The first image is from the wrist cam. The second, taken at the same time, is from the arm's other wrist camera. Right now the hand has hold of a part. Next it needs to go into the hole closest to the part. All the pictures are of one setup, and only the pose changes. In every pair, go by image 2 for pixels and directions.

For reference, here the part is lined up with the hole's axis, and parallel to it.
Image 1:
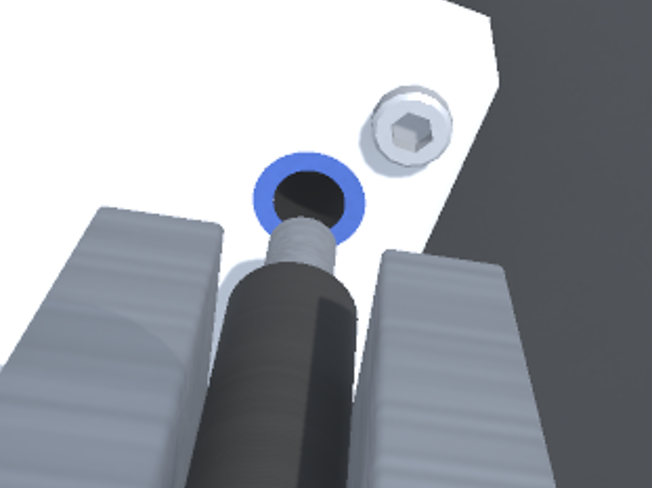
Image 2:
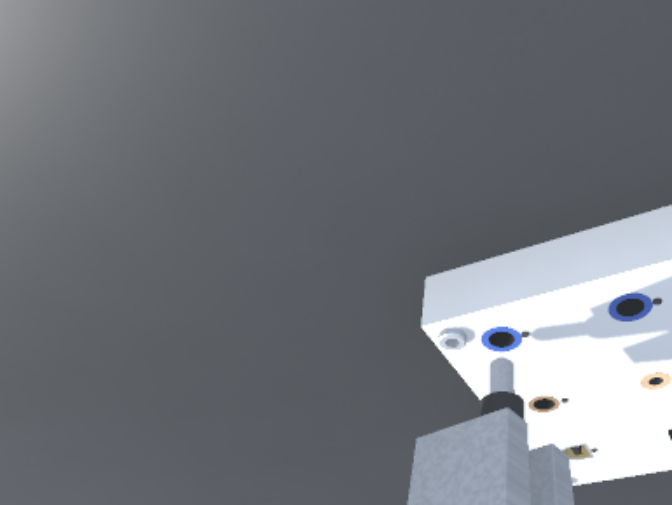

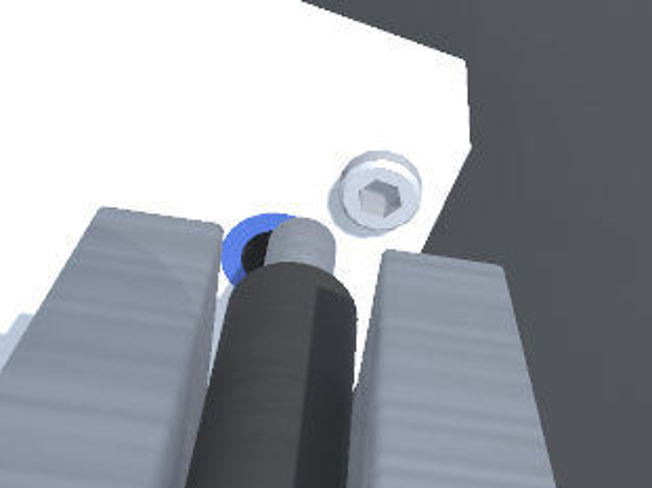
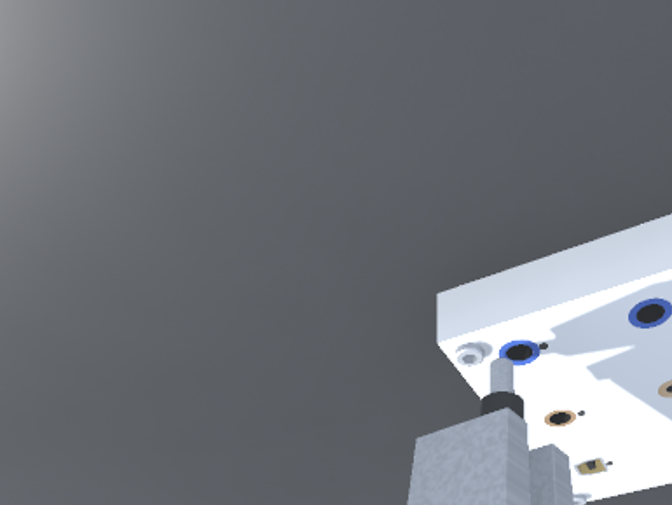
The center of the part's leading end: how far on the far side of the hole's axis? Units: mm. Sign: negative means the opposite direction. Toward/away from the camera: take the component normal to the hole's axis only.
0
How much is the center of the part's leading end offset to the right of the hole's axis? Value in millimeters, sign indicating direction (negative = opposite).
-4
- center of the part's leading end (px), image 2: (501, 362)
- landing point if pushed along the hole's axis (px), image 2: (501, 355)
